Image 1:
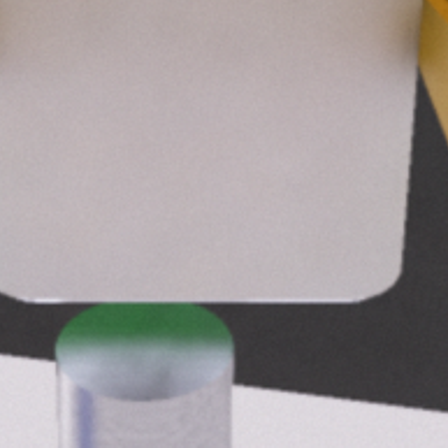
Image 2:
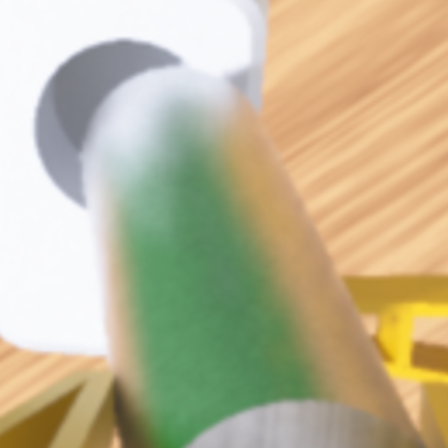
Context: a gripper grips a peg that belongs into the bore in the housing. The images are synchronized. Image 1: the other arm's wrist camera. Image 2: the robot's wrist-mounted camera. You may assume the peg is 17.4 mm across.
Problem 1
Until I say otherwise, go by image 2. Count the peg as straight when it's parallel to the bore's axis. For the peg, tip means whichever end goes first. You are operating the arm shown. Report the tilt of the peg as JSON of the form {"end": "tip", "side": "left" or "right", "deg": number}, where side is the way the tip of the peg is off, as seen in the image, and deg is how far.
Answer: {"end": "tip", "side": "left", "deg": 8}
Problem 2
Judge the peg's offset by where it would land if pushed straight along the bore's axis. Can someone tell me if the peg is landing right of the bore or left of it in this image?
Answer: It's landing right of it.
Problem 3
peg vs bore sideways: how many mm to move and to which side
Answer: 5 mm, left
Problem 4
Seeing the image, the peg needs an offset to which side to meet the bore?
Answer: The left
